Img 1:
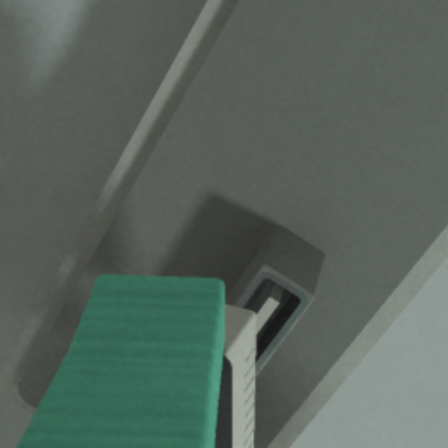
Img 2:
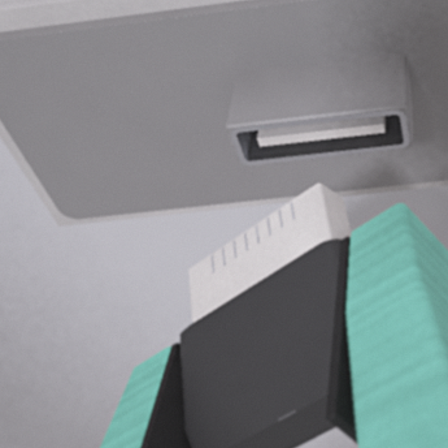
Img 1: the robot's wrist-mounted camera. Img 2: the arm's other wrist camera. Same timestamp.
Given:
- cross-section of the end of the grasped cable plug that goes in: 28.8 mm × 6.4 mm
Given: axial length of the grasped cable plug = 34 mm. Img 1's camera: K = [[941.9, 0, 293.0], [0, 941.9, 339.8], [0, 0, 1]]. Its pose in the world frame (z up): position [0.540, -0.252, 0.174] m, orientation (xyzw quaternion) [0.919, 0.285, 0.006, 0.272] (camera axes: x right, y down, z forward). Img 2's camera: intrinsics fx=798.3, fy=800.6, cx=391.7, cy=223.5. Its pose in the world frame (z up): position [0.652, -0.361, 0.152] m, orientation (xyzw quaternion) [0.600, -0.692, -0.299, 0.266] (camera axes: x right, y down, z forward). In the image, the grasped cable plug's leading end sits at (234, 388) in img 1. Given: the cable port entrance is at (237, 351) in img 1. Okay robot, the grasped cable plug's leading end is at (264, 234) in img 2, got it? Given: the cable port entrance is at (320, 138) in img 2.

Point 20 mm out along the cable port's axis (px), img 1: (211, 421)
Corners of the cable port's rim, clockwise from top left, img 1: (265, 275), (303, 299), (212, 419), (178, 399)
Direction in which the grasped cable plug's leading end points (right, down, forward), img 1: [0.35, -0.55, 0.76]
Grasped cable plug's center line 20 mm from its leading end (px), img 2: (279, 341)
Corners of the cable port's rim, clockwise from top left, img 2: (235, 132), (399, 113), (404, 144), (246, 161)
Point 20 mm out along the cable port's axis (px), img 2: (314, 219)
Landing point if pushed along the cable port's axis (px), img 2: (276, 145)
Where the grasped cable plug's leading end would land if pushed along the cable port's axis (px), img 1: (261, 315)
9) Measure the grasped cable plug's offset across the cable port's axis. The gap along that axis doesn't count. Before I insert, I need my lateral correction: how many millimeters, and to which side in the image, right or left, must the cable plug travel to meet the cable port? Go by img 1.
1.5 mm, left
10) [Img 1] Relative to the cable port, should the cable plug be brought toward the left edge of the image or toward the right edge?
It should be brought toward the left edge.
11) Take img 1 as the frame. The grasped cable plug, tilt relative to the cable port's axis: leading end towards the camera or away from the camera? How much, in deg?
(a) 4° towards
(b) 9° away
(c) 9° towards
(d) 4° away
c
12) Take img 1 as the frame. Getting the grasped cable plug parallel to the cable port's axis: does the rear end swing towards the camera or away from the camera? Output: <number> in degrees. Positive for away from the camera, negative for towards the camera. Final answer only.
-9
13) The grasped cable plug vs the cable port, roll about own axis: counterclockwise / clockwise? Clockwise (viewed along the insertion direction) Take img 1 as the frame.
Counterclockwise
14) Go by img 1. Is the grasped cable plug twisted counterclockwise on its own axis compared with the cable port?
Yes
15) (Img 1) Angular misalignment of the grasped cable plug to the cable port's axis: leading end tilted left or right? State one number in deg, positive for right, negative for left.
10
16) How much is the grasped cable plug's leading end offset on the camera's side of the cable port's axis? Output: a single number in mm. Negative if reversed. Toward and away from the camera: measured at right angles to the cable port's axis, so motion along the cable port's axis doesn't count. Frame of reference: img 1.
8.2
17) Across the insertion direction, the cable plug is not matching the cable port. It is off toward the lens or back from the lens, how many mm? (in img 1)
Toward the lens, 8.2 mm.
